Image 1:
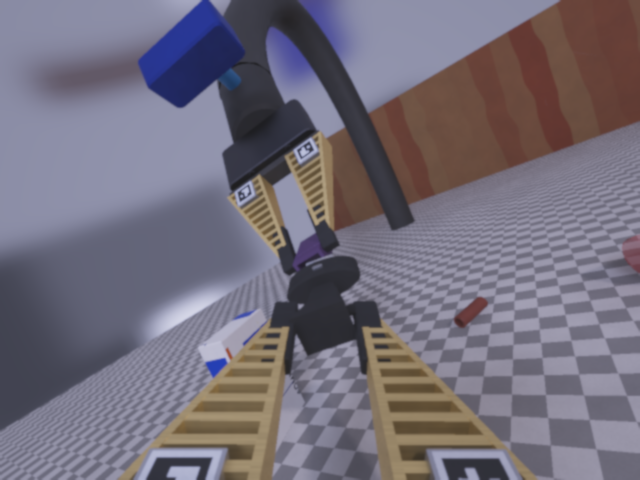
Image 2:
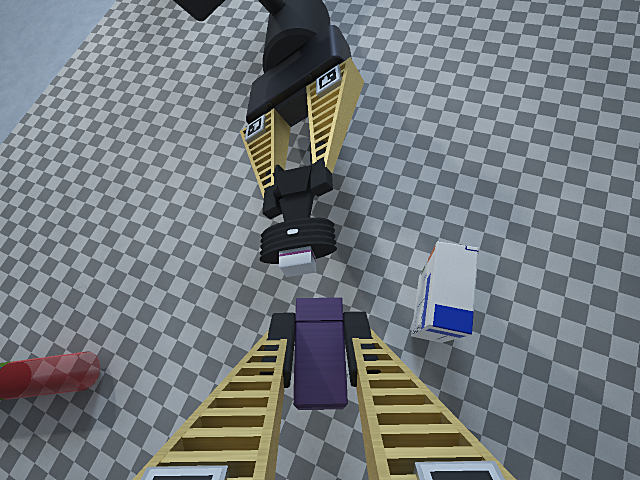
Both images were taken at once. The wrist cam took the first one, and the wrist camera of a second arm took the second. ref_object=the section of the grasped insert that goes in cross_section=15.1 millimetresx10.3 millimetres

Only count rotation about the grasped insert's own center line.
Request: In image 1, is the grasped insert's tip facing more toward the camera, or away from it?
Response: away

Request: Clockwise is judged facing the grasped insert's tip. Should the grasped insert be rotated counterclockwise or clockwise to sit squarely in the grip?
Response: counterclockwise

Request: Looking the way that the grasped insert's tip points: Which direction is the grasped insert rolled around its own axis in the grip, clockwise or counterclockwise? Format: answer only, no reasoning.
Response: counterclockwise

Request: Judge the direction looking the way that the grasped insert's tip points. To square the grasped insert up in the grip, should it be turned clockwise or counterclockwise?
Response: clockwise
